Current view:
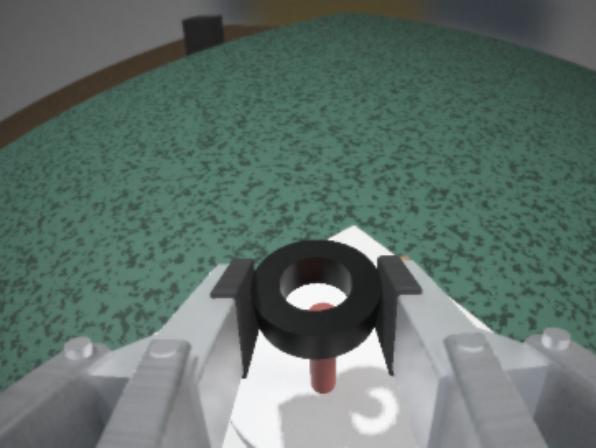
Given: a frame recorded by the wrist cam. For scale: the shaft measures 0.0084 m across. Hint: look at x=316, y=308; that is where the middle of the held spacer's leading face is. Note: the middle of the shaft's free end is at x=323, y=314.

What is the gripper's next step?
It's lined up and straight, so slide it straight on.
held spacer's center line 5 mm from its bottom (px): x=316, y=295
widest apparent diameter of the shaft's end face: 32 px
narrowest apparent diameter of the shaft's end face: 25 px
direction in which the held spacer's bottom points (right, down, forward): [0.02, 0.68, 0.73]
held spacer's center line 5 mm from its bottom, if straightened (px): x=316, y=295
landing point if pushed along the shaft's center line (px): x=316, y=312
